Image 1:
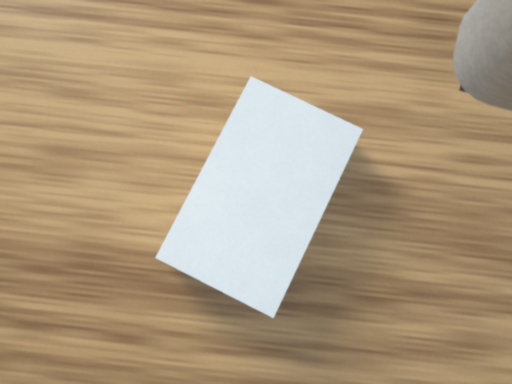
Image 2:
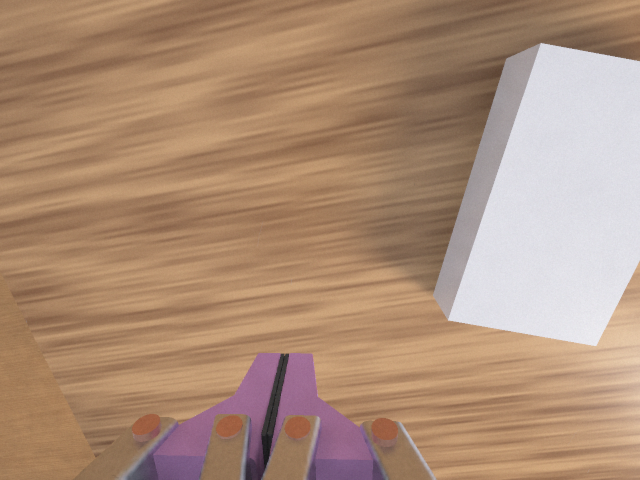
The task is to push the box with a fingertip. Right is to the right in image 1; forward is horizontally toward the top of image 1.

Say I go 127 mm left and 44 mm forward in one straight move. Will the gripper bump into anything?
No
